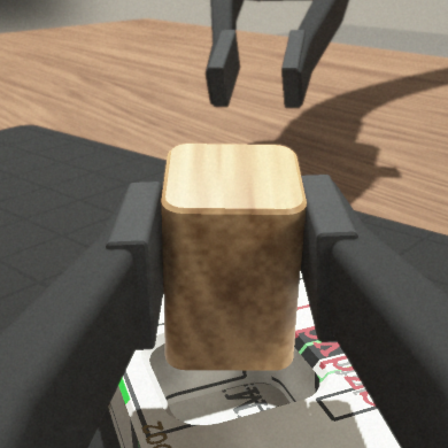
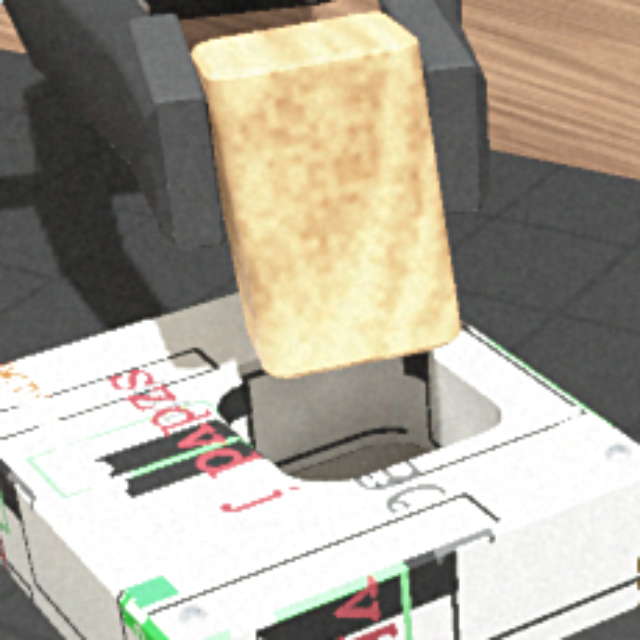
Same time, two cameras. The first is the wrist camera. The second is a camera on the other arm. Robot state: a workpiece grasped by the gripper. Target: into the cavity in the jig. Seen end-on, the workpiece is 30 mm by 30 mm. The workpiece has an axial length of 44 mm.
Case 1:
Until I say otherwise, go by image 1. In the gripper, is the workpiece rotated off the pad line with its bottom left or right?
left

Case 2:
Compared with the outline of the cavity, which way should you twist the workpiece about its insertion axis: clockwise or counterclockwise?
Twist it counterclockwise.

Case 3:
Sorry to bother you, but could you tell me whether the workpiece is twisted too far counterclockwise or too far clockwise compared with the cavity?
Clockwise

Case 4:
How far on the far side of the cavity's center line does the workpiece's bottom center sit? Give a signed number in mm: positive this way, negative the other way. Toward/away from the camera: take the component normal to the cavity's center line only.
-1.0

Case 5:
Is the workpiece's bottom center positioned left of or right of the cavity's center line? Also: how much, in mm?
left, 0.3 mm

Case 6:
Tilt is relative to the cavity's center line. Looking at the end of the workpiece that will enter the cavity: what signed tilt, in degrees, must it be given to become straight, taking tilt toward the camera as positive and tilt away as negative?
11°
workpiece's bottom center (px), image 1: (228, 327)
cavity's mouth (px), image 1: (231, 362)
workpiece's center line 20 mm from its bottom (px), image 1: (230, 261)
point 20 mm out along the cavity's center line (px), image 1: (228, 290)
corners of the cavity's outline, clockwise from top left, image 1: (142, 341), (270, 312), (332, 385), (181, 427)
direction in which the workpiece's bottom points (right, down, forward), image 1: [-0.03, 0.89, 0.45]
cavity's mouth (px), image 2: (357, 398)
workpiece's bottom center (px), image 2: (352, 335)
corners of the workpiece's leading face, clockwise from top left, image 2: (250, 328), (424, 294), (461, 343), (274, 381)
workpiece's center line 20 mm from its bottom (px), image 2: (329, 205)
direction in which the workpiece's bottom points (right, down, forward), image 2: [0.13, 0.86, 0.49]
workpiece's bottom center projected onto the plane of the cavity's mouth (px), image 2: (358, 395)
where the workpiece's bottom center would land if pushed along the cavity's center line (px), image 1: (230, 364)
